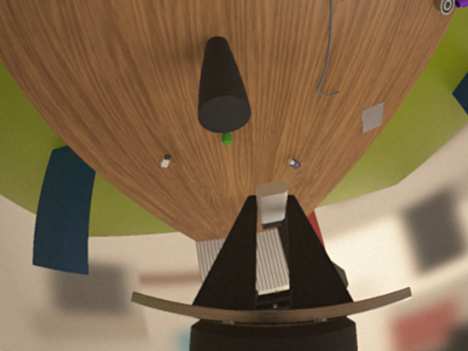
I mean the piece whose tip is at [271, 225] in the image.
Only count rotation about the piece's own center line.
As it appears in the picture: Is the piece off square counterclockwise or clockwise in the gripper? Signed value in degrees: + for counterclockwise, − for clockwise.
+12
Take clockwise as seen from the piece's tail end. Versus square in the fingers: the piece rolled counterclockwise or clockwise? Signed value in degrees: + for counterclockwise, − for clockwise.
+12
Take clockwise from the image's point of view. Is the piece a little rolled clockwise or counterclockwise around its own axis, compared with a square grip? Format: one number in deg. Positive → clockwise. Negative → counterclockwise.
-12
